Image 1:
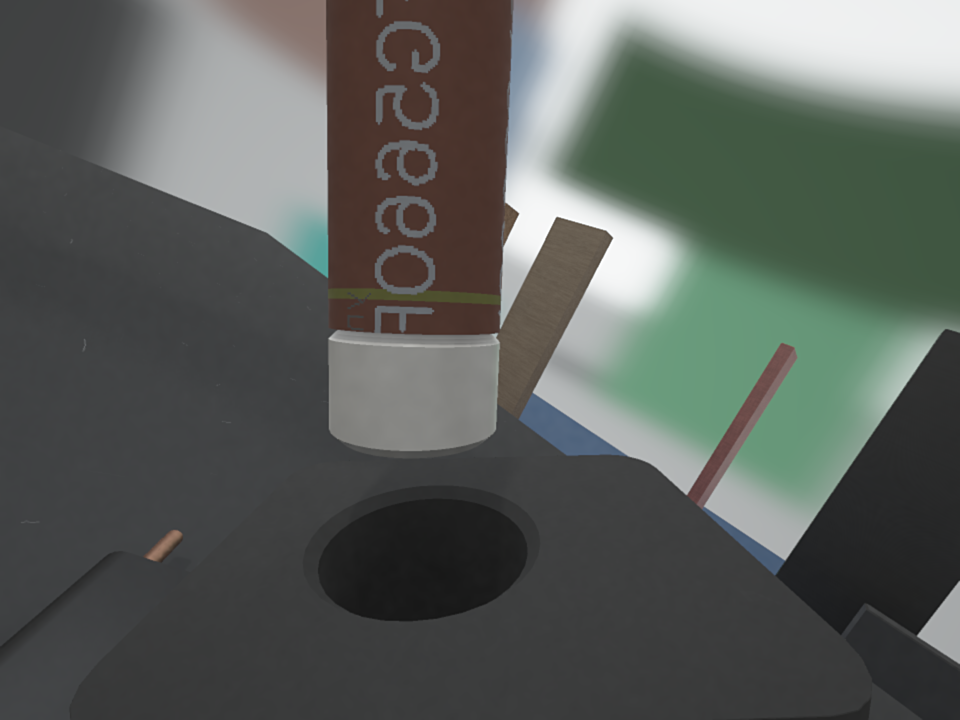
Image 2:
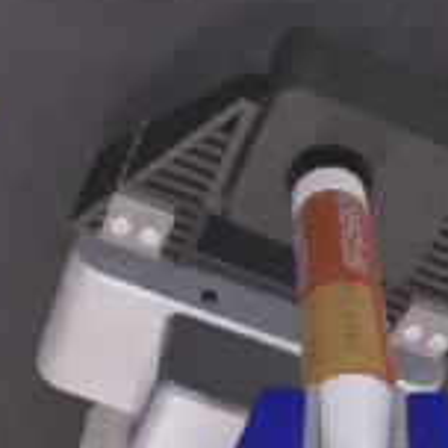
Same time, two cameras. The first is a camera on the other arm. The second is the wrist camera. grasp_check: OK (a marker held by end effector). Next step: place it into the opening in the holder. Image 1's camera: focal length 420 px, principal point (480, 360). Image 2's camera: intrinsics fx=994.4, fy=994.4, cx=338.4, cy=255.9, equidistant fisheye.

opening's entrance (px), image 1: (425, 535)
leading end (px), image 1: (415, 433)
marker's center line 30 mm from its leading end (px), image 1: (420, 120)
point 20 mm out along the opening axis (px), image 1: (418, 336)
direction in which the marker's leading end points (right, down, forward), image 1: [-0.04, 0.99, 0.12]
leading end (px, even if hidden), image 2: (328, 197)
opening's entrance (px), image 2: (328, 185)
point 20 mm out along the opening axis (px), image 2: (328, 228)
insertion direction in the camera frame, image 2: [-0.01, -0.55, 0.84]
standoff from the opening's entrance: 9.9 mm
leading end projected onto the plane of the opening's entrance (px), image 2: (328, 176)
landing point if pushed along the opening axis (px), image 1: (418, 524)
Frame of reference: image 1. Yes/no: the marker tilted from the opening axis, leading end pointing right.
no
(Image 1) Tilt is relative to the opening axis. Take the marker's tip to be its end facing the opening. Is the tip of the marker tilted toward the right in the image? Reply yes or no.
no
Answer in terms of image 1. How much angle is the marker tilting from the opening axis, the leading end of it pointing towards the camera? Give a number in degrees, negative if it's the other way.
+0.9
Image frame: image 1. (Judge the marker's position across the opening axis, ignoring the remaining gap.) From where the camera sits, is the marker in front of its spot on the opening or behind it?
behind
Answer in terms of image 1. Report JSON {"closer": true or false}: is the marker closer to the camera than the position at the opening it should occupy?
{"closer": false}
